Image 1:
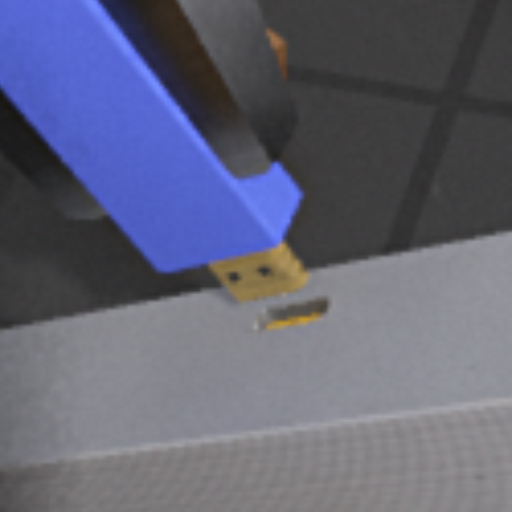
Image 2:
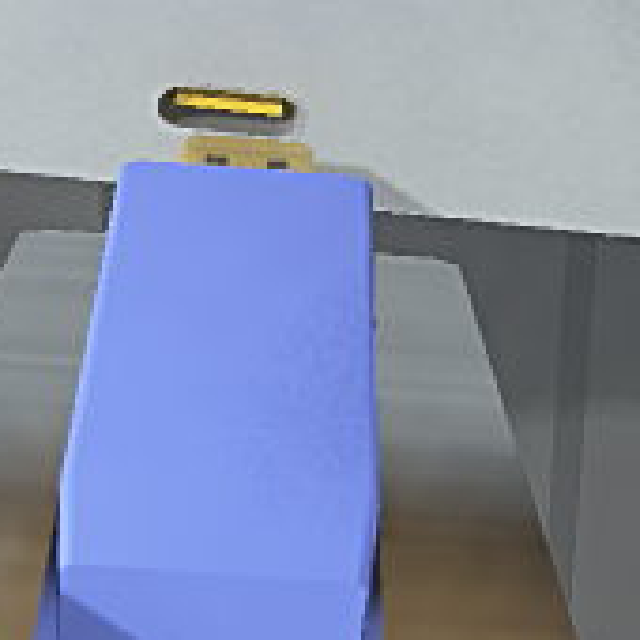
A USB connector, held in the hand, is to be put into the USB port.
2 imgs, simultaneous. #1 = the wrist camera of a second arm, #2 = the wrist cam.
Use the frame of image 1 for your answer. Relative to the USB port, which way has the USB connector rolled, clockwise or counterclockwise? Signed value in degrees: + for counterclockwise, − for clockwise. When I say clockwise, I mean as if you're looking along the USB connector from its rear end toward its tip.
2.2
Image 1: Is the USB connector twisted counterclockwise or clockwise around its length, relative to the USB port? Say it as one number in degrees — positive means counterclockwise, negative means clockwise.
2.2
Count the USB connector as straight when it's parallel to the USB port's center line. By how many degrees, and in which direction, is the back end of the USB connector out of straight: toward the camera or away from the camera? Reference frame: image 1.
4.2°, toward the camera
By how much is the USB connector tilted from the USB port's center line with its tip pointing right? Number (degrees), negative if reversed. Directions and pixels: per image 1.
3.8
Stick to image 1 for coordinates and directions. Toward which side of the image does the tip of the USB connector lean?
Right
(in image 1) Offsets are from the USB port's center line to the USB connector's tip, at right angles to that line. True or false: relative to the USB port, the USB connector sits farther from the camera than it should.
True
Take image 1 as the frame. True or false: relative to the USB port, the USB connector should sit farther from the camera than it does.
False
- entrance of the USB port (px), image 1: (291, 314)
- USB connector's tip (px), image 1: (273, 288)
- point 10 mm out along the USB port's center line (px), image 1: (234, 231)
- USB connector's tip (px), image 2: (248, 153)
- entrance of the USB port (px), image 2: (228, 111)
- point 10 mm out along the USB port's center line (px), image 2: (219, 207)
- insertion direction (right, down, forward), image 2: [0.01, -0.49, 0.87]
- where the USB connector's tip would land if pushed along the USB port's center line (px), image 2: (249, 134)
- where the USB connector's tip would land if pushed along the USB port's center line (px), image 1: (285, 305)
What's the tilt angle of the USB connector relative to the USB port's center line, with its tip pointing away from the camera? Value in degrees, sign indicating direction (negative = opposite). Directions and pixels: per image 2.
5.6
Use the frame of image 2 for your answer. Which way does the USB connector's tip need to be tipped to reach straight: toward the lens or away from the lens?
Toward the lens, by 5.6°.
